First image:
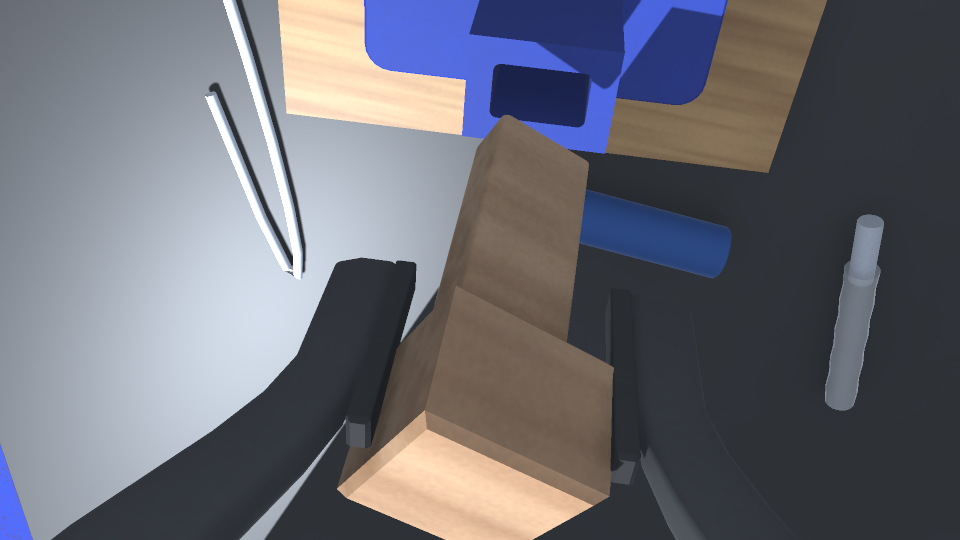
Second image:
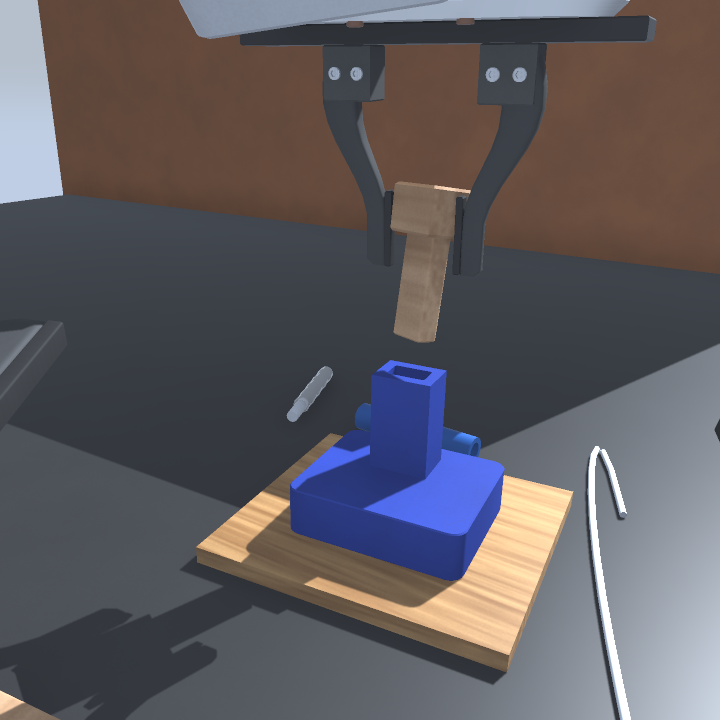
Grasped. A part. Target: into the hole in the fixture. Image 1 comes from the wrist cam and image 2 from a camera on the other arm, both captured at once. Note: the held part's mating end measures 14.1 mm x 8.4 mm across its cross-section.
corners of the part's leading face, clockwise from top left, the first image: [507, 114], [586, 161], [556, 192], [480, 148]
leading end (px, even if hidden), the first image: [532, 155]
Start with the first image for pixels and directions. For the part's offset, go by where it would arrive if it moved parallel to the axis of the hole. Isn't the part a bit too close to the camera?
No
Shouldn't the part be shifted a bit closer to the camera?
Yes
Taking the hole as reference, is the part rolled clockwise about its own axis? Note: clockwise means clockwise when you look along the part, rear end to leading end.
yes
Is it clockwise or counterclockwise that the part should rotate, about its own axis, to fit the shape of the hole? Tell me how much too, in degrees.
counterclockwise, 27.4 deg
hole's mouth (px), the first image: [539, 96]
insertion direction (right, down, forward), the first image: [0.11, -0.62, 0.78]
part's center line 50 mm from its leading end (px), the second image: [434, 195]
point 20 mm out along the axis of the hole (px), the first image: [531, 166]
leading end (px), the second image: [413, 337]
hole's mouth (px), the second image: [409, 372]
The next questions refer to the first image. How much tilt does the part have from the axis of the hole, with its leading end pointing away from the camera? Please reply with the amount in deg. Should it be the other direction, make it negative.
-8.9
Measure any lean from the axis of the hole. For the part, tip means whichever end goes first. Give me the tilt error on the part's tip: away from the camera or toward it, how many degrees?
Toward the camera, 8.9°
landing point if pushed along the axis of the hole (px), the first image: [538, 112]
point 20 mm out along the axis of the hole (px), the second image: [411, 319]
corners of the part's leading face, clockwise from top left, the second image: [394, 333], [409, 333], [433, 342], [418, 342]
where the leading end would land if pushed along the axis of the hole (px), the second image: [412, 370]
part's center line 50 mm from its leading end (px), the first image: [470, 473]
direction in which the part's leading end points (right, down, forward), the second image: [-0.12, 0.96, 0.24]
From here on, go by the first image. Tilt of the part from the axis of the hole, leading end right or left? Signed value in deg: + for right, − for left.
2.7
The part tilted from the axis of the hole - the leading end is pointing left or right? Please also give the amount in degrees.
right, 2.7 deg
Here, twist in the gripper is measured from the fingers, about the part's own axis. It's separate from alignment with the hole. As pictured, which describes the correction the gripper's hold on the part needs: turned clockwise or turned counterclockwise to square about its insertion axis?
It needs to be turned counterclockwise.
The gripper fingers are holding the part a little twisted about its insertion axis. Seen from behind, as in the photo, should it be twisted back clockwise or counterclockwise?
Counterclockwise
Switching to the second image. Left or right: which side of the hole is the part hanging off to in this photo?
right
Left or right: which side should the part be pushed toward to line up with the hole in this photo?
left
